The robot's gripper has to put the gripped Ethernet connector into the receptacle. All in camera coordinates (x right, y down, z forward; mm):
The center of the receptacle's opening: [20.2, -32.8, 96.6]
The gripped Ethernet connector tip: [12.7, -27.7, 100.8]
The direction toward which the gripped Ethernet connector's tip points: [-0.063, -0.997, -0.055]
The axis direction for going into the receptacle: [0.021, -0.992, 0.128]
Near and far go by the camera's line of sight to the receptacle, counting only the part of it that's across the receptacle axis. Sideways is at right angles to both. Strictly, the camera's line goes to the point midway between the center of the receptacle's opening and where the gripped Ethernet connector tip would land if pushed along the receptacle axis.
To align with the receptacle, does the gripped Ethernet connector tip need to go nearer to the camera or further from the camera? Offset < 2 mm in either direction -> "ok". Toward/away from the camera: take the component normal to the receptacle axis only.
nearer
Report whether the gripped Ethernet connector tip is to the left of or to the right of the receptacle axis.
left
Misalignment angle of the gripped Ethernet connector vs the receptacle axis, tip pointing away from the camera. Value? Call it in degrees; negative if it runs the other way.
-11
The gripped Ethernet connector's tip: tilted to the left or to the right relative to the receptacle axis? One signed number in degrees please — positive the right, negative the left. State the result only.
-3
